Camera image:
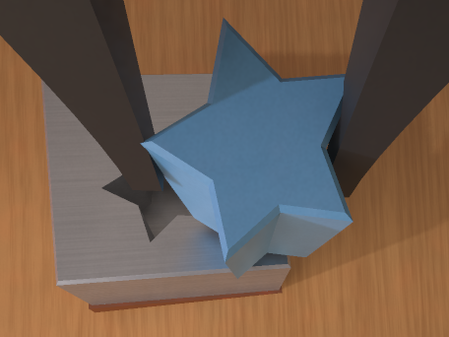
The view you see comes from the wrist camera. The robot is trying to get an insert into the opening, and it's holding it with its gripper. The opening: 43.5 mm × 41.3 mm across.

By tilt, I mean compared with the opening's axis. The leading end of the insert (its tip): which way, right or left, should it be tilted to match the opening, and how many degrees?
Left, 5°
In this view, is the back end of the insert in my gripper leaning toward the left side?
Yes
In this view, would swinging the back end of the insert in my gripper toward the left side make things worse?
Yes
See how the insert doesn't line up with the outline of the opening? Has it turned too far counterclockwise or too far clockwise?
clockwise
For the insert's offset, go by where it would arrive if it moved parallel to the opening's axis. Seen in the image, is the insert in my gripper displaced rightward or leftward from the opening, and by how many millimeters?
Rightward, 33 mm
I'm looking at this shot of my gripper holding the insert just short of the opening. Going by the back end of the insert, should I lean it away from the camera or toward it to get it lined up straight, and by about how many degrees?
Away from the camera, 12°
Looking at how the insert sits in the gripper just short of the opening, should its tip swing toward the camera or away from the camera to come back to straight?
Its tip should swing 12° toward the camera.
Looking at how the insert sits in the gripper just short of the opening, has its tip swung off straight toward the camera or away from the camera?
Its tip has swung 12° away from the camera.
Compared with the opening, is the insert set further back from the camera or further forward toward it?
Further forward
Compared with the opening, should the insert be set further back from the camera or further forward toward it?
Further back
